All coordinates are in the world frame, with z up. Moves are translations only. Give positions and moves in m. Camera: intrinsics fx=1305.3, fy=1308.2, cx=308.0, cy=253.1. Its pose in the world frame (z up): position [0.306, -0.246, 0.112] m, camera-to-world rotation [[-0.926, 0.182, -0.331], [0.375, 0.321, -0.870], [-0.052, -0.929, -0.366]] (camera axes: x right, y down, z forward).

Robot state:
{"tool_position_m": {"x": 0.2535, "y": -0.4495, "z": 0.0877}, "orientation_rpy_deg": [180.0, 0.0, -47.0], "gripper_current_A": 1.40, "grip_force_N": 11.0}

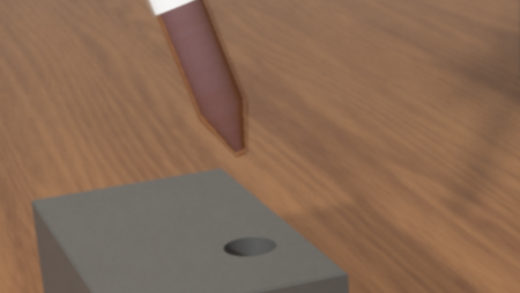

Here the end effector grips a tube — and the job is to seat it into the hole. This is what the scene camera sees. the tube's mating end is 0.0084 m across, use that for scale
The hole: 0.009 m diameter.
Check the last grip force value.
11.0 N

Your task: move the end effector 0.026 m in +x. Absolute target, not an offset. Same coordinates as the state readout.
{"x": 0.2795, "y": -0.4495, "z": 0.0877}
